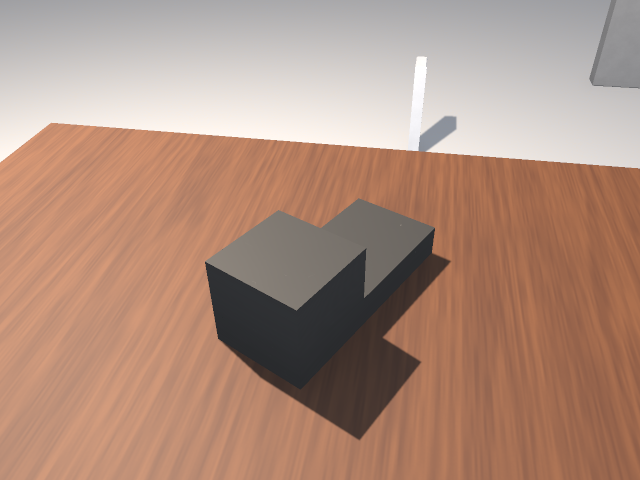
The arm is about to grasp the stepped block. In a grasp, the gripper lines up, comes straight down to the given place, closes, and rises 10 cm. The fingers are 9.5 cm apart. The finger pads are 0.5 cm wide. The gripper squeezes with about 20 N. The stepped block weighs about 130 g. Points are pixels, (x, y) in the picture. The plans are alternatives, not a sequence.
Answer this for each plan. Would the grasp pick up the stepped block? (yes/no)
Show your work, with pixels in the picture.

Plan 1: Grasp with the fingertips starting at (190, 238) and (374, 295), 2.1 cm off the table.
Way in: clear.
The fingers overlap it by 2.2 cm from their tips.
Width at the pads: 4.8 cm
Once gripped, the pads press on it about 10° from head-on.
Weight: about 130 g
Center of mass: (316, 279), 0.4 cm horizontally from the middle of where it's gripped
The pads can hold that.
Answer: yes

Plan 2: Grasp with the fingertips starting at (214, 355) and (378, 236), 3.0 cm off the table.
Way in: clear.
The fingers overlap it by 1.3 cm from their tips.
Width at the pads: 4.5 cm
Once gripped, the pads press on it about 5° from head-on.
Weight: about 130 g
Center of mass: (316, 279), 2.2 cm horizontally from the middle of where it's gripped
The pads can hold that.
Answer: yes
